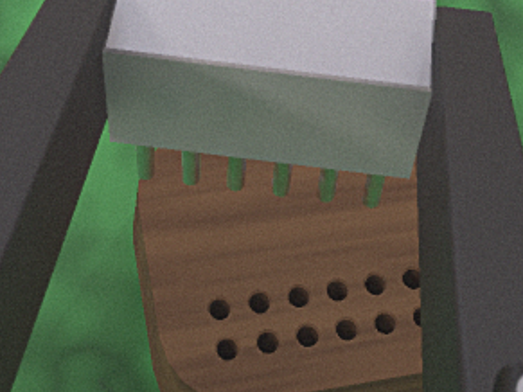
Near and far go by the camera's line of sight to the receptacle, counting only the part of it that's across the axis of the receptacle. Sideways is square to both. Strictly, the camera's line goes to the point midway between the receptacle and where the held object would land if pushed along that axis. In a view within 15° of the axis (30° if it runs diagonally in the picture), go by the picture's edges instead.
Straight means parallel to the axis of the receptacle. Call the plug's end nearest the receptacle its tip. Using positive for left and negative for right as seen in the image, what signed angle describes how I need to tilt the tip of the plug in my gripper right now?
6°

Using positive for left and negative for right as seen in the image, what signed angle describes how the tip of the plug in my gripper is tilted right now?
-6°

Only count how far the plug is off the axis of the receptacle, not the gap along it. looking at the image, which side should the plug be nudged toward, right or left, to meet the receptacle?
right

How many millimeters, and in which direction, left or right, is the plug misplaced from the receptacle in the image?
13.2 mm, left

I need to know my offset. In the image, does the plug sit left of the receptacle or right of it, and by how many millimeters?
Left of it, 13.2 mm

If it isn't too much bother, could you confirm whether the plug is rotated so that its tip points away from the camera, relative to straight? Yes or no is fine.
No

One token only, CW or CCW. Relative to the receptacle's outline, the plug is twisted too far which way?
CW

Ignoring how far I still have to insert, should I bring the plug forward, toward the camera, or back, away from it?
I should bring it forward.

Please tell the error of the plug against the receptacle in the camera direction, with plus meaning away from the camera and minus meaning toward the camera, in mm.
+3.9 mm
